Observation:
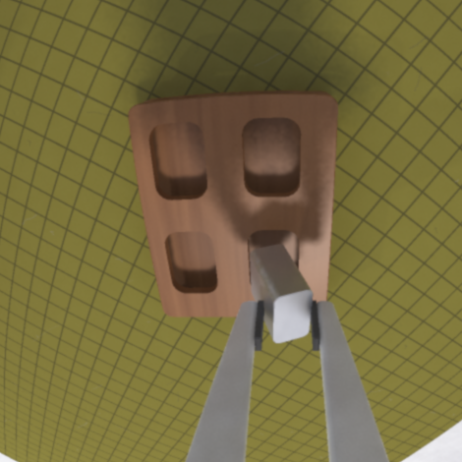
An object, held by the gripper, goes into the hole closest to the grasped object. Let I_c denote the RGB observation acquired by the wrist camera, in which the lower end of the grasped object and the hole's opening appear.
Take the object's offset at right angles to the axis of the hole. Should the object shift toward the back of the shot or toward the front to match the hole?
Toward the back
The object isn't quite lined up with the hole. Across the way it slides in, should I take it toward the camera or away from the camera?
away
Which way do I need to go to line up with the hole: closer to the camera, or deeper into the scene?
Deeper into the scene.
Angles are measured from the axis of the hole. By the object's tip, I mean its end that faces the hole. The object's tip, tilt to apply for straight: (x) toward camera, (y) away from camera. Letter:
y
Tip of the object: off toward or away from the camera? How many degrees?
Toward, 7.4°
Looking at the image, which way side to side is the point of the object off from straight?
Left
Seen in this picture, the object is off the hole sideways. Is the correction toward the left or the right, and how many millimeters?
Toward the right, 2.6 mm
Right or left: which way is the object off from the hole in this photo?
It's off to the left.
